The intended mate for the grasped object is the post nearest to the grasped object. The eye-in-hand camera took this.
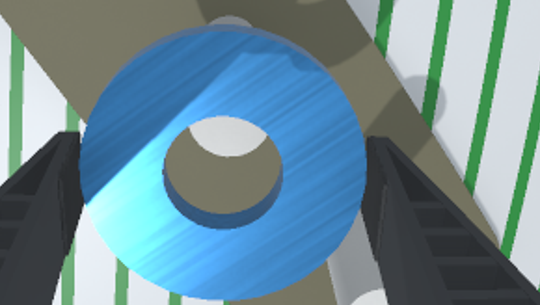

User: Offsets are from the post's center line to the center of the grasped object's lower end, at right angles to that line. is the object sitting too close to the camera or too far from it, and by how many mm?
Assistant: too far from the camera, 8.3 mm

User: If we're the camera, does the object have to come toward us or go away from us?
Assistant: toward us

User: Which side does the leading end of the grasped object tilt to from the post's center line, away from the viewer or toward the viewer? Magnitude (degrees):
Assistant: 0°

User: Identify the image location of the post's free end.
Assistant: x=229, y=116

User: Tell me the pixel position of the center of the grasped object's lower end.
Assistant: x=223, y=160

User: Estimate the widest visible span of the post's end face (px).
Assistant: 85

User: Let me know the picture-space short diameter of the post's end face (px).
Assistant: 80

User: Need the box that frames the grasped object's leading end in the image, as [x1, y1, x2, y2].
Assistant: [86, 24, 359, 282]

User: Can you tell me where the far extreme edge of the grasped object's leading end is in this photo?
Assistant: x=222, y=282

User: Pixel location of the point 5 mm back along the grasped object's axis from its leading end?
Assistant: x=222, y=170

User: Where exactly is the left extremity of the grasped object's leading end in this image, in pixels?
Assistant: x=86, y=159

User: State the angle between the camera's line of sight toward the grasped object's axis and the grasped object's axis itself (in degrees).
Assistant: 20

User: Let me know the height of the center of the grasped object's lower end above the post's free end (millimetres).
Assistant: 0.2

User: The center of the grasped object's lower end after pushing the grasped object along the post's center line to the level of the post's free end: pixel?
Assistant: x=223, y=160

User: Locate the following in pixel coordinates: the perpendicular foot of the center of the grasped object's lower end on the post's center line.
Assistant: x=229, y=116
